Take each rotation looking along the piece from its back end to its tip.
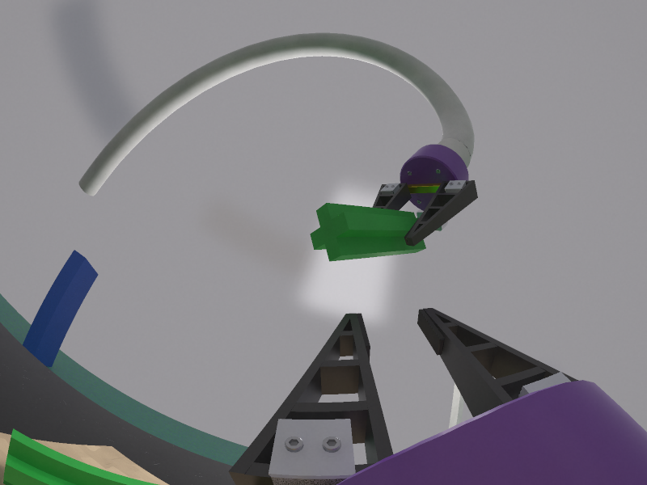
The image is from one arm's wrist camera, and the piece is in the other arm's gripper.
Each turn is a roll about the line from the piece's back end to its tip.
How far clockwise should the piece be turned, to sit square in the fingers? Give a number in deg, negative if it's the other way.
-26
